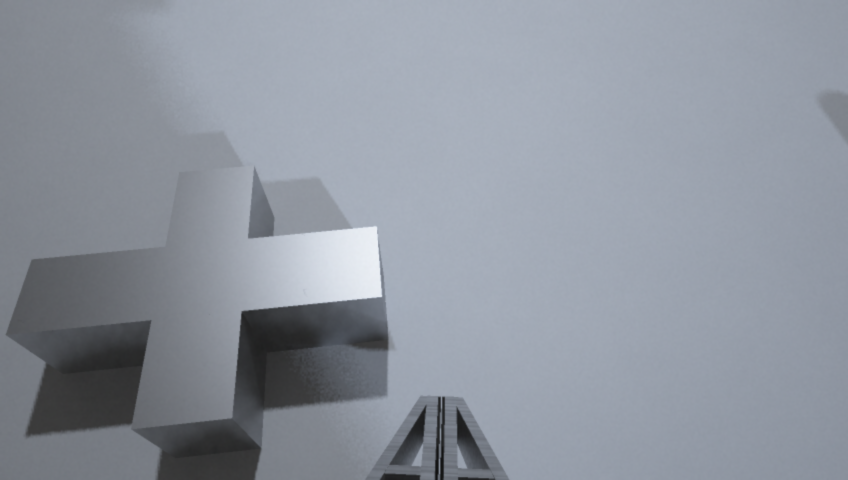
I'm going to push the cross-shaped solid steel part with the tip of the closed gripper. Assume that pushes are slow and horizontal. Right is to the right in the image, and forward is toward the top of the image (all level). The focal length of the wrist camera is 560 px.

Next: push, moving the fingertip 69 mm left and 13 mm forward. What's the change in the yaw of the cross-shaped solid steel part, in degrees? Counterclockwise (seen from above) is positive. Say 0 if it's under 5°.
-32

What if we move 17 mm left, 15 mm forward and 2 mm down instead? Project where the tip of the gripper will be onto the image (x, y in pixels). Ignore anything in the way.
(370, 357)
